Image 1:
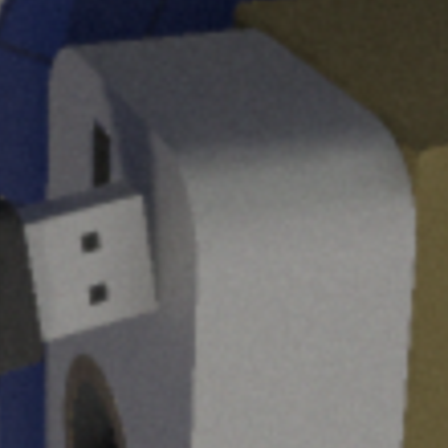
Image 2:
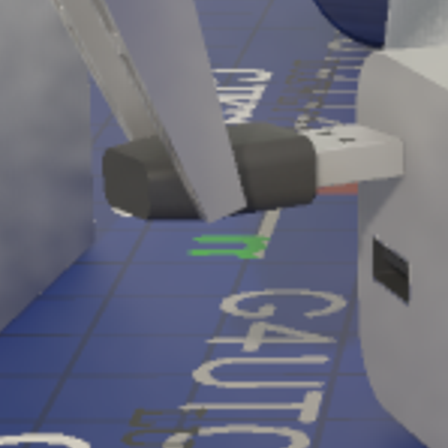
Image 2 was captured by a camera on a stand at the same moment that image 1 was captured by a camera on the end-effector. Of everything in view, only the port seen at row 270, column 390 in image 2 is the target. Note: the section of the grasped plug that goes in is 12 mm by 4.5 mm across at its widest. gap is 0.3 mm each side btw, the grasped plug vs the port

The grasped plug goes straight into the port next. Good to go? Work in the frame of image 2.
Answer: Not yet. Swing the grasped plug's rear end 8 deg away from the camera, pivoting on its tip. Twist it 3 deg clockwise, as seen from its rear end. Move the grasped plug 14.6 mm down in the image and 3.8 mm away from the camera. Then push it straight in.
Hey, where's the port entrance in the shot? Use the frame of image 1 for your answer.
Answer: x=101, y=186
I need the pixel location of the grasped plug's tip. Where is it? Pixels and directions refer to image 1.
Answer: x=143, y=243
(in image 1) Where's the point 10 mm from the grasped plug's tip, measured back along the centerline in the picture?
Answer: x=43, y=271
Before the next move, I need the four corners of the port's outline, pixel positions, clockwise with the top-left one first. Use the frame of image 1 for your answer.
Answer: x=94, y=121, x=110, y=138, x=108, y=253, x=92, y=233
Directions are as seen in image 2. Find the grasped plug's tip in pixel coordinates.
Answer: x=380, y=149
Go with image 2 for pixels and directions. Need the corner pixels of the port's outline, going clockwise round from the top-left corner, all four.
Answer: x=372, y=236, x=408, y=263, x=408, y=304, x=372, y=276
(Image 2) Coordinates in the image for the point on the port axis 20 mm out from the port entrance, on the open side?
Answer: x=228, y=289
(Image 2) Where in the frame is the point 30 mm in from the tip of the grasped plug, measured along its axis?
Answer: x=143, y=181
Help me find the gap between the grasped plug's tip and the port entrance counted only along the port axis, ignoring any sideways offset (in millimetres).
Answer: 1.0 mm
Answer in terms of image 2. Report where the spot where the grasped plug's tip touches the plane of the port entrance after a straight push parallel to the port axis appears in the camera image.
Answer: x=388, y=148
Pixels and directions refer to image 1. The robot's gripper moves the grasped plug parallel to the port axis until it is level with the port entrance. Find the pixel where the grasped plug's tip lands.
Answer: x=152, y=242
